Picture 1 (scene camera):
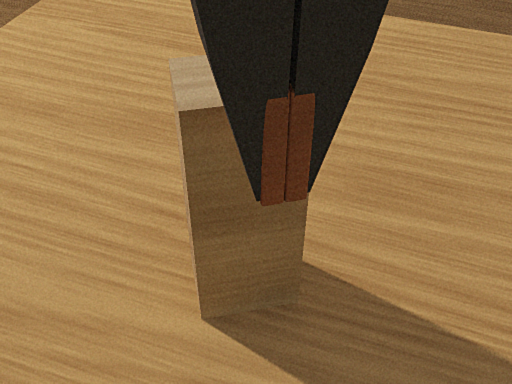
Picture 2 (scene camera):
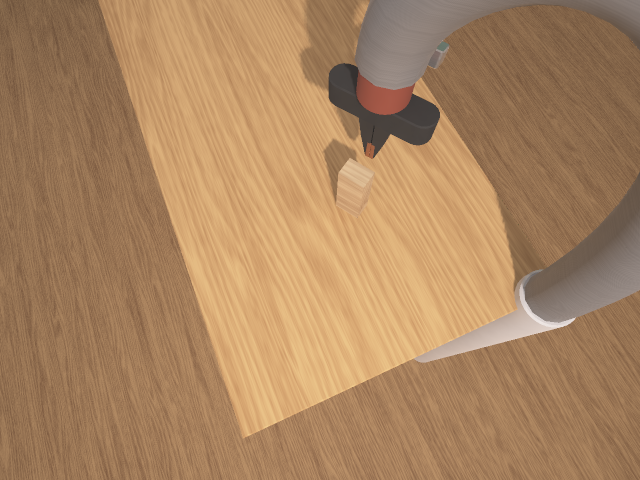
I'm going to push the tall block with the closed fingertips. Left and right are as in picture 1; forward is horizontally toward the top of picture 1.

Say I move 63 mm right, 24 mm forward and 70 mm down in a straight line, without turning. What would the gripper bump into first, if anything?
Nothing
